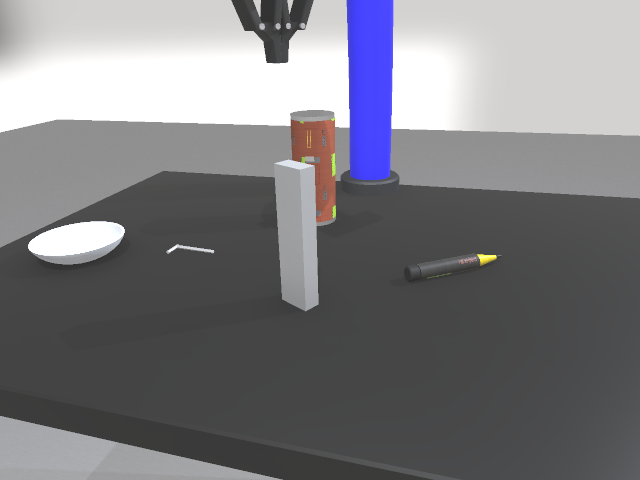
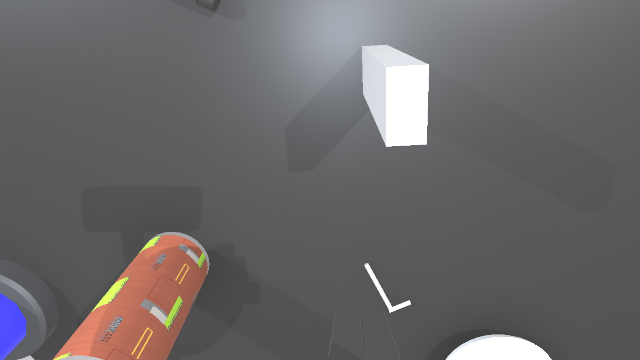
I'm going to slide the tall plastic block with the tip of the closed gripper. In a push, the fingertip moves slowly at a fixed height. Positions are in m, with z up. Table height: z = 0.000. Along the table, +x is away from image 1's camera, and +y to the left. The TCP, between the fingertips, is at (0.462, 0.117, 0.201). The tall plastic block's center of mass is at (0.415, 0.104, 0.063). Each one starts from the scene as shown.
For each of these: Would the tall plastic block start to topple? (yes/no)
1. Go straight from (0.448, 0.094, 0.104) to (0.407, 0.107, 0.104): yes
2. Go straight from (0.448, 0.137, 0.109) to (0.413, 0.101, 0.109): yes
